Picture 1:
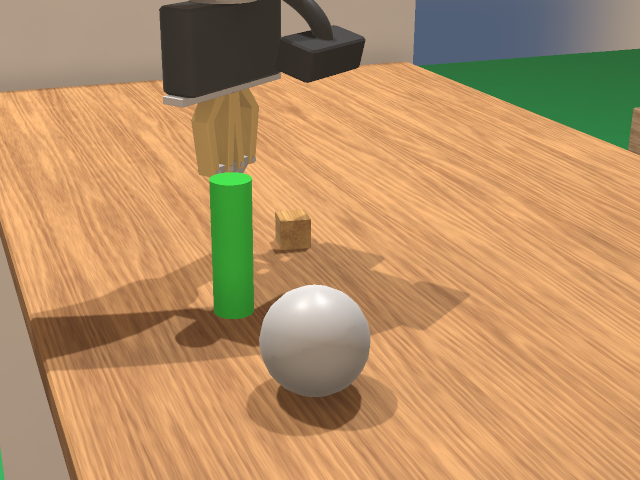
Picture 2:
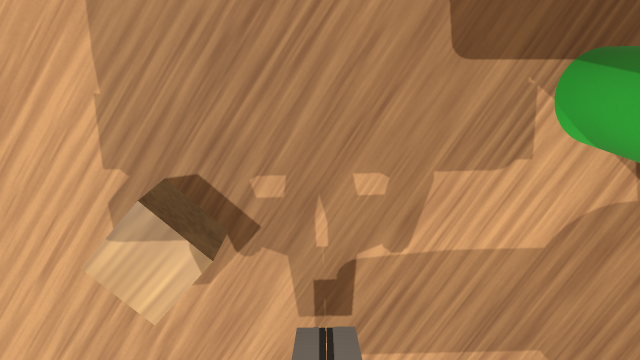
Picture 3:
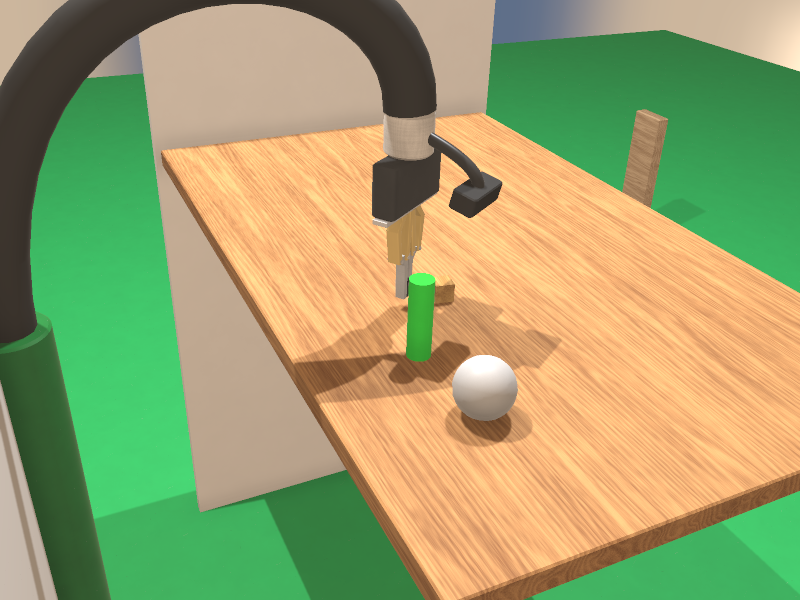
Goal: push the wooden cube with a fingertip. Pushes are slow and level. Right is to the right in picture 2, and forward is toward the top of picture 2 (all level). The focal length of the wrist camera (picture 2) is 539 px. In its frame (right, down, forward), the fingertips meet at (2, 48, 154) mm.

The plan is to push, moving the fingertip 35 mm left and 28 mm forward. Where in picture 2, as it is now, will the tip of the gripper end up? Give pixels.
(199, 254)

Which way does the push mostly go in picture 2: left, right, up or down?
left

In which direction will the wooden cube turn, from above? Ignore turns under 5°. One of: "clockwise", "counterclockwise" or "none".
counterclockwise
